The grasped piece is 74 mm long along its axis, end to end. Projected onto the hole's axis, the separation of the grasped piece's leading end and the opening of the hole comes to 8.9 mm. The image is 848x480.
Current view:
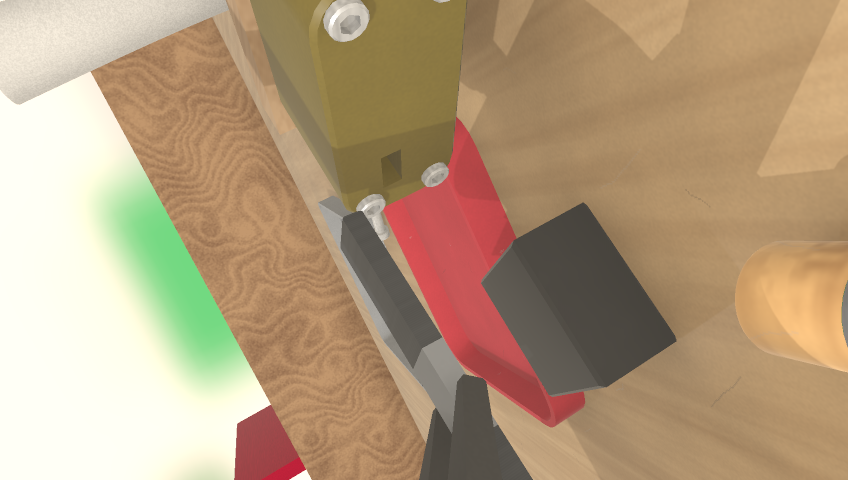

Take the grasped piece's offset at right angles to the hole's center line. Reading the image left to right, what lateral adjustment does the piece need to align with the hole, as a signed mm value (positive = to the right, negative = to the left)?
+13.4 mm
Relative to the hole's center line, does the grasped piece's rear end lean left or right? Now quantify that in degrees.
0 degrees
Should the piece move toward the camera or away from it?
away
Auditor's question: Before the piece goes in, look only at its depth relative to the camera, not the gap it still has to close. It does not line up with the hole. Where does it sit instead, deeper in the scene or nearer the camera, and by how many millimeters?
Nearer the camera, 5.5 mm
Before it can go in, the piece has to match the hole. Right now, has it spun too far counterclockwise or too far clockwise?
clockwise
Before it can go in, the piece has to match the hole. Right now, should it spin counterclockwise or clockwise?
counterclockwise
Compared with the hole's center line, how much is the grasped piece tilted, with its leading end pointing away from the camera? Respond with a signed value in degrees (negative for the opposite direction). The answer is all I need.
-1
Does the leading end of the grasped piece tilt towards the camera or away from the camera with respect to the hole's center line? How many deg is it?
towards, 1 degree
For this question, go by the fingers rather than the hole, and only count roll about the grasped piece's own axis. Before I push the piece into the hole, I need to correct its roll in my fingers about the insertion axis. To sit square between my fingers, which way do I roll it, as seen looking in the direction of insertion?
Clockwise
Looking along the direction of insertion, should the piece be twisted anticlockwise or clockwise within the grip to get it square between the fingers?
clockwise
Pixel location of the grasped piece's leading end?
[349, 227]
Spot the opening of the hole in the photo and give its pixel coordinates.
[391, 169]
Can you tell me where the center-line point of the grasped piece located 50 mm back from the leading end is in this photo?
[495, 464]
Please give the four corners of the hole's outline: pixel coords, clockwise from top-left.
[380, 158], [400, 149], [401, 179], [383, 188]
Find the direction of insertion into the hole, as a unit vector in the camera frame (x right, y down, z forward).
[-0.51, -0.77, 0.38]
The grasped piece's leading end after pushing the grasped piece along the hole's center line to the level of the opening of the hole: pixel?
[328, 192]
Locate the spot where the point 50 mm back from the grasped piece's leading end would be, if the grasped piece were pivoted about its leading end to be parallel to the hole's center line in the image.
[492, 465]
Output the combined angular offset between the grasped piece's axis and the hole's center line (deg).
1 degree
